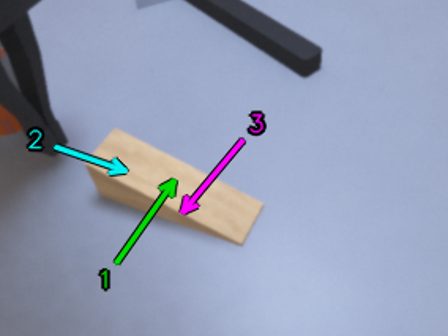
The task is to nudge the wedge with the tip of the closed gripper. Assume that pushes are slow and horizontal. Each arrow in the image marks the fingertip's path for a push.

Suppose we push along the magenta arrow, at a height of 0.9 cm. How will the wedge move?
It slides, and turns clockwise by about 40° (seen from above).
